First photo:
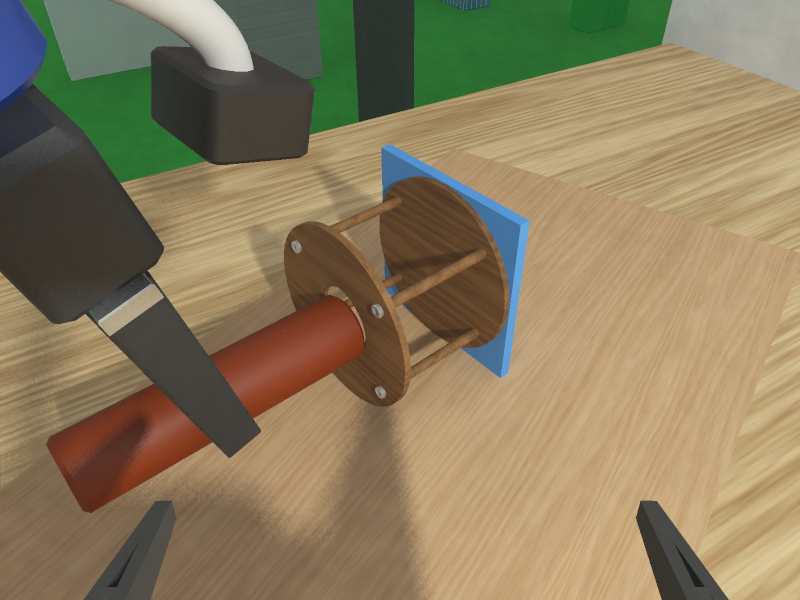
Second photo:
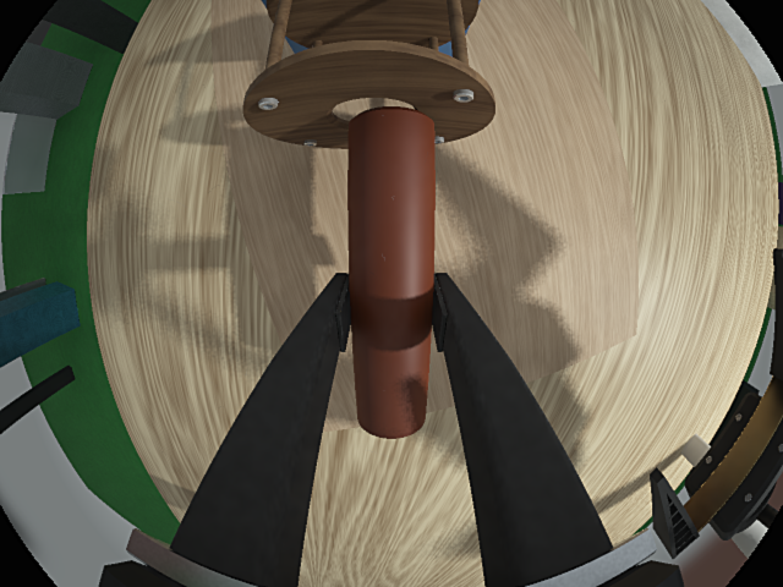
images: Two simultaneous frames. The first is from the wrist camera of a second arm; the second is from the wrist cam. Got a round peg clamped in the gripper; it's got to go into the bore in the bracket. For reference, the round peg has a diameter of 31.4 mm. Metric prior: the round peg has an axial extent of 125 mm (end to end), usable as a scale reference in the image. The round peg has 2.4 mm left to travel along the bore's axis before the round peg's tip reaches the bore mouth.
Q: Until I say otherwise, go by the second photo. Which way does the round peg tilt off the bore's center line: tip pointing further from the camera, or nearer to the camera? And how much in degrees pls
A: 0°

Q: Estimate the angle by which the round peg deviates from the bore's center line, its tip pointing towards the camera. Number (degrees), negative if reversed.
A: 0

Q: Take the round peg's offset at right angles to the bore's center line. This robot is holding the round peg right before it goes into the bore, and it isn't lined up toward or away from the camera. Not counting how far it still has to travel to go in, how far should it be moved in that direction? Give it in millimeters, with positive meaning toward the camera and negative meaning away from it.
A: -2.4 mm
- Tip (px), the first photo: (346, 324)
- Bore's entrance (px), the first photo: (341, 318)
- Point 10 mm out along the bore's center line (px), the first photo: (324, 327)
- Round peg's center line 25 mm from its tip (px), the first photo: (299, 349)
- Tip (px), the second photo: (391, 120)
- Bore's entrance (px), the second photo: (373, 117)
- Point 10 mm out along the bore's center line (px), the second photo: (373, 140)
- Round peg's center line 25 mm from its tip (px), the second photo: (391, 184)
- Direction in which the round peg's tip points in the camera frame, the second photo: [0.00, -0.97, -0.25]
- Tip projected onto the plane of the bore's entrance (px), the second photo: (391, 114)
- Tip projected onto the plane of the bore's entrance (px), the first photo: (350, 322)
